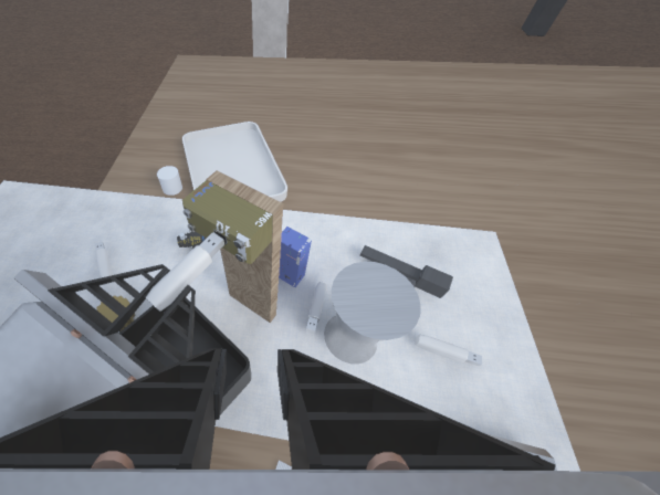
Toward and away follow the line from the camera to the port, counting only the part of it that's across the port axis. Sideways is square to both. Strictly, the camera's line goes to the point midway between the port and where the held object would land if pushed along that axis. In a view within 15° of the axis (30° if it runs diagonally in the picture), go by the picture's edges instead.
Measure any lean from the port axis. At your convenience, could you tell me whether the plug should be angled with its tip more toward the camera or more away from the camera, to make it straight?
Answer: Away
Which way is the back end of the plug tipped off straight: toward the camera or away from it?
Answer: The back end is tipped away from the camera.
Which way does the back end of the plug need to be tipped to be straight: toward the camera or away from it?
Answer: The back end needs to be tipped toward the camera.
